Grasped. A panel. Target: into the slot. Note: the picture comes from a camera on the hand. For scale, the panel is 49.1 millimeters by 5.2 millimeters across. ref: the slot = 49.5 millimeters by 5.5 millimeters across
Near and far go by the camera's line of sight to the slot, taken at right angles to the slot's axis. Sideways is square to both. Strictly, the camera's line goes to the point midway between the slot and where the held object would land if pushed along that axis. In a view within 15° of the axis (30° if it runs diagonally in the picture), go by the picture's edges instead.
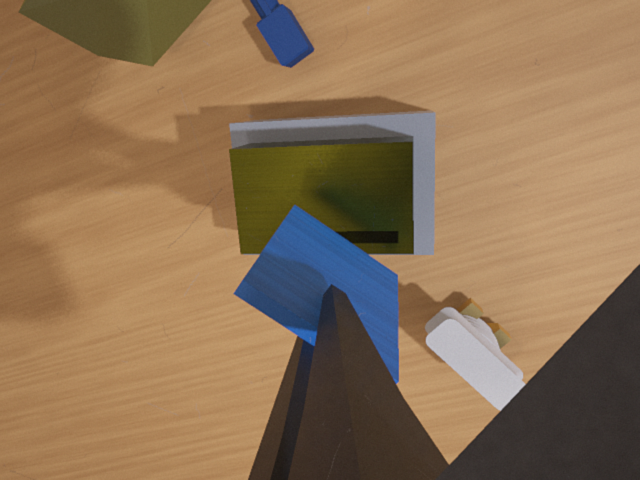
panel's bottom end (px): [343, 244]
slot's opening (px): [340, 237]
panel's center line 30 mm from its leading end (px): [334, 276]
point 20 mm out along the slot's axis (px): [333, 251]
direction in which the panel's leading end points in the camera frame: [0.14, -0.36, 0.92]
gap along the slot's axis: 19.3 mm
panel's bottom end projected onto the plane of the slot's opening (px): [349, 232]
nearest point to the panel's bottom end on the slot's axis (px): [333, 250]
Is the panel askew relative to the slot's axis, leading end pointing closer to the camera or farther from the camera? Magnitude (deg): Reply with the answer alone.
closer, 2.8°
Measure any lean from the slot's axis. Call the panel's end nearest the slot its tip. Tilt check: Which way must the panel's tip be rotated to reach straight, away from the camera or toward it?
The tip must be rotated 2.8° away from the camera.
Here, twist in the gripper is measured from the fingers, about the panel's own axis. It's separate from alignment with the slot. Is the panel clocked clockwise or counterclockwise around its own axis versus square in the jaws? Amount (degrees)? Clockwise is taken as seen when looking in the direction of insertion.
counterclockwise, 0.4°
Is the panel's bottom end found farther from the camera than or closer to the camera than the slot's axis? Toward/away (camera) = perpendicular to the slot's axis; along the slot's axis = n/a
closer
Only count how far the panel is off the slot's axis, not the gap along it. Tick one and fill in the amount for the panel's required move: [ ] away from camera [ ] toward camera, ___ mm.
Away from camera, 3.9 mm
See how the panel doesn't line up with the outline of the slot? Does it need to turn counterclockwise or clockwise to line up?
counterclockwise
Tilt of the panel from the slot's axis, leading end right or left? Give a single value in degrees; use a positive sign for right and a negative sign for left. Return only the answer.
-3.5
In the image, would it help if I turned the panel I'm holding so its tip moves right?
Yes
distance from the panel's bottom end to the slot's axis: 4.5 mm
